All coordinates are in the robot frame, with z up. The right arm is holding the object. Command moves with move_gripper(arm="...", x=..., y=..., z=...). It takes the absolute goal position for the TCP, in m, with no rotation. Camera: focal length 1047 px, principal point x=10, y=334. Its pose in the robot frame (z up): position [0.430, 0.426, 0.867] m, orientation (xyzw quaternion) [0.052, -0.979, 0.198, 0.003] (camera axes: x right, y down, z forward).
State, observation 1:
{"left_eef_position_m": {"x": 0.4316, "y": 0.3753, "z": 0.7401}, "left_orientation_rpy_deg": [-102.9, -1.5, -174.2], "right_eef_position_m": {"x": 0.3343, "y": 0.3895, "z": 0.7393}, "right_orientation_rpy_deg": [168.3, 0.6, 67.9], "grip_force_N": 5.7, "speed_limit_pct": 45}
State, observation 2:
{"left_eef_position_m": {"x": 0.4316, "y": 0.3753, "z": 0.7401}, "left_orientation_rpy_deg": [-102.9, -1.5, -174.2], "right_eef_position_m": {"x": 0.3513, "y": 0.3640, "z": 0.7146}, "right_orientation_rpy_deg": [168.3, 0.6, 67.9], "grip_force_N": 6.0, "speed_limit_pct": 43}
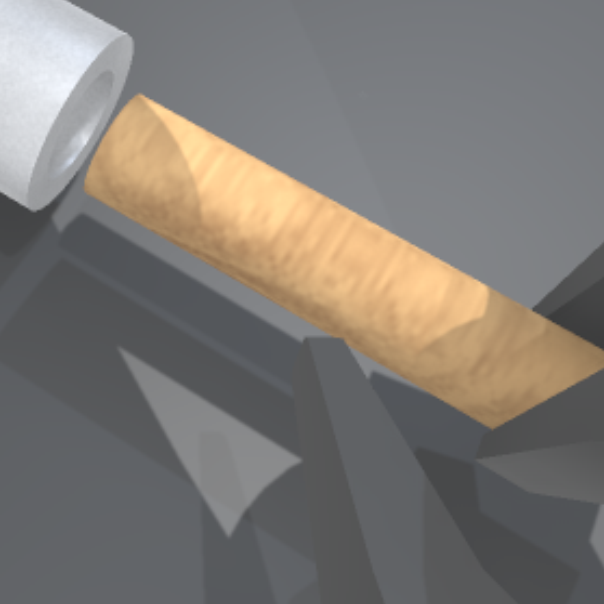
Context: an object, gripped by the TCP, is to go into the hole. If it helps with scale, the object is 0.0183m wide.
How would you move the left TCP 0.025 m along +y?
move_gripper(arm="left", x=0.4316, y=0.4003, z=0.7401)
